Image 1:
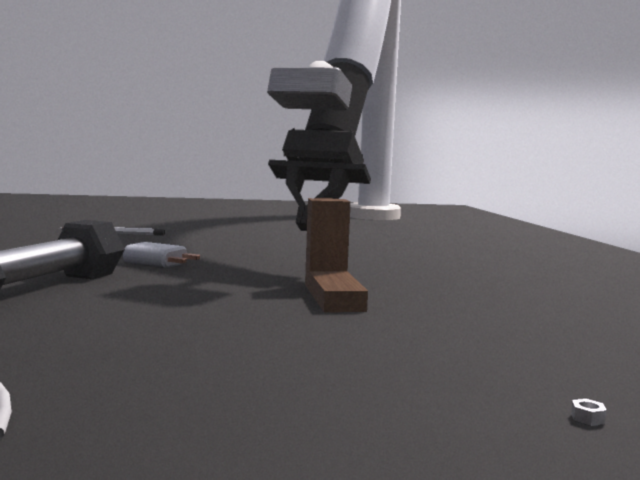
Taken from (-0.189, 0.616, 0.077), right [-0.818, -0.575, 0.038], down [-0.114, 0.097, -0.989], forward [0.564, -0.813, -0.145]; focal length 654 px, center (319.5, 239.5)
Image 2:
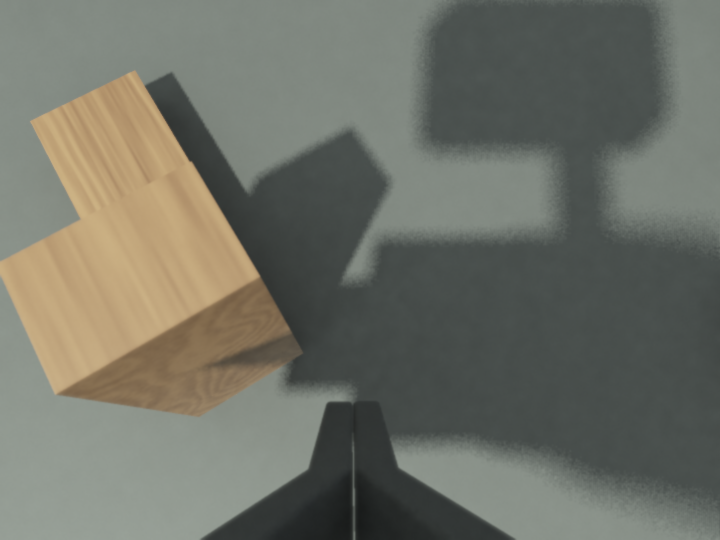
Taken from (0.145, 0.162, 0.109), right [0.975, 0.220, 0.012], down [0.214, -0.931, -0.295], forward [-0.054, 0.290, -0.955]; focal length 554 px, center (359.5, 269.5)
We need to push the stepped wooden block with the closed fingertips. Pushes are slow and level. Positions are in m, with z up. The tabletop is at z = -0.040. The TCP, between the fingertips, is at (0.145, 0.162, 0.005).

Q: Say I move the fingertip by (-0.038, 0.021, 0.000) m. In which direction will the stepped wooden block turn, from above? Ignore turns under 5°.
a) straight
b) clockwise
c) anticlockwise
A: a
